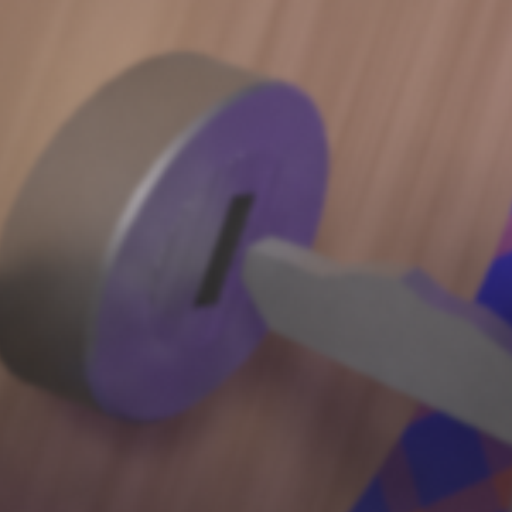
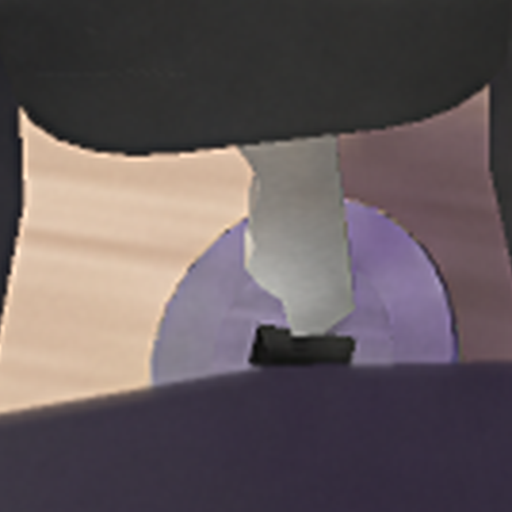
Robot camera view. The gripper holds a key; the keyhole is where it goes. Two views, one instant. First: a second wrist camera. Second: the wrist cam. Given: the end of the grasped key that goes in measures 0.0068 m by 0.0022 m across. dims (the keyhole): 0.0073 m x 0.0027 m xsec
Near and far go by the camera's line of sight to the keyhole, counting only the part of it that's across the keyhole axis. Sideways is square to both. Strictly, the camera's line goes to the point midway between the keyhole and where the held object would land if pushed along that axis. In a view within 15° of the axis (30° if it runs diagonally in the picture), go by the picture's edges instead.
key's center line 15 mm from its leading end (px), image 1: (449, 346)

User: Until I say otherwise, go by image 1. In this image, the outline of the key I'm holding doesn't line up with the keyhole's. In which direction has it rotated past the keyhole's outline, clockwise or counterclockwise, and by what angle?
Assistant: Counterclockwise, 16°.

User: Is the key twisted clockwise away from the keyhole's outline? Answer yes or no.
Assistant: No
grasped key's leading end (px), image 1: (255, 256)

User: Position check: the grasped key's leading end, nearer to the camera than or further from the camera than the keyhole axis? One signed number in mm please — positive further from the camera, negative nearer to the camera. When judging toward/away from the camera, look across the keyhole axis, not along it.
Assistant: +2

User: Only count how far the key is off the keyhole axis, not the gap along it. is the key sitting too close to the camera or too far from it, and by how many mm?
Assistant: too far from the camera, 2 mm
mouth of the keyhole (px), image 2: (302, 351)
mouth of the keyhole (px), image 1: (224, 249)
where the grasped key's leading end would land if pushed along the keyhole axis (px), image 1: (238, 250)
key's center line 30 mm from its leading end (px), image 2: (272, 89)
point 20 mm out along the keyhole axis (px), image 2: (258, 210)
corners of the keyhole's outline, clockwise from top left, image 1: (231, 193), (256, 192), (216, 304), (190, 308)
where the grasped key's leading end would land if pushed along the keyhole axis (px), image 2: (310, 326)
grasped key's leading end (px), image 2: (307, 318)
